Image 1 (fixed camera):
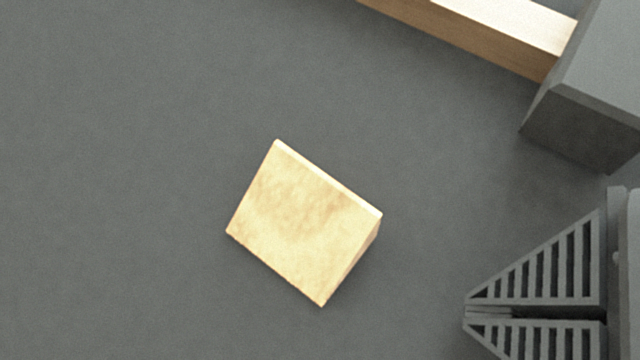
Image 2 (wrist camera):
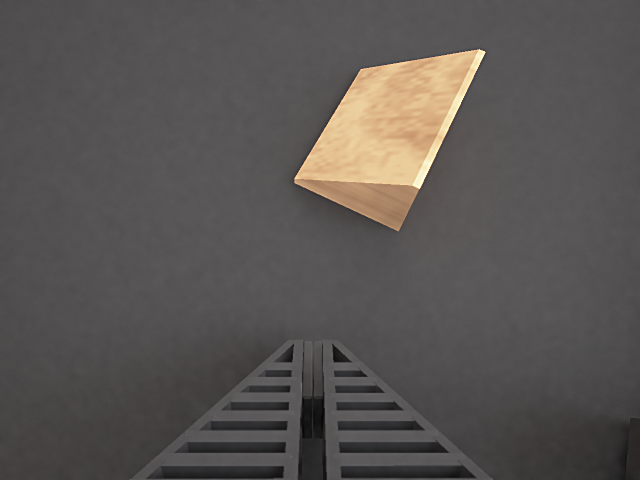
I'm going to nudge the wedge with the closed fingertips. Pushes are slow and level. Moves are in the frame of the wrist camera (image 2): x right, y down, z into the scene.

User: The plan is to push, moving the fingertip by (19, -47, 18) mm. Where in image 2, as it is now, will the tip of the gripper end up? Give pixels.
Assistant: (376, 192)

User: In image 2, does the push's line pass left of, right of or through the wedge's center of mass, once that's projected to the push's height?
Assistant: Through it

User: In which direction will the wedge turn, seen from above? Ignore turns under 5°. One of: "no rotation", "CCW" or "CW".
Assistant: no rotation

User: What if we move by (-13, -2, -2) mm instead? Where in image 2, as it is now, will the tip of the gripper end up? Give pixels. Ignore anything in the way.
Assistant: (265, 353)

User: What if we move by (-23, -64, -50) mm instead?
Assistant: (151, 29)
